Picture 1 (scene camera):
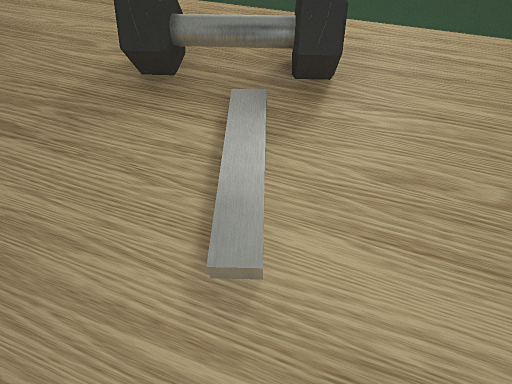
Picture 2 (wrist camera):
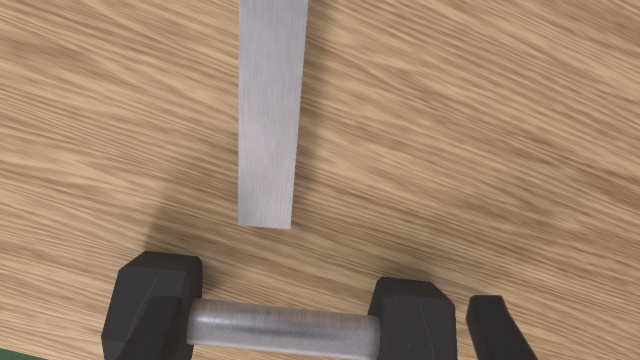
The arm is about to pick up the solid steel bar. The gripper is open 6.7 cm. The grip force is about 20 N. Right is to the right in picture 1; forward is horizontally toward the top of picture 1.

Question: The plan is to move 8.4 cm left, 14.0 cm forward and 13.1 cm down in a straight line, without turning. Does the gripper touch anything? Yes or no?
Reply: Yes
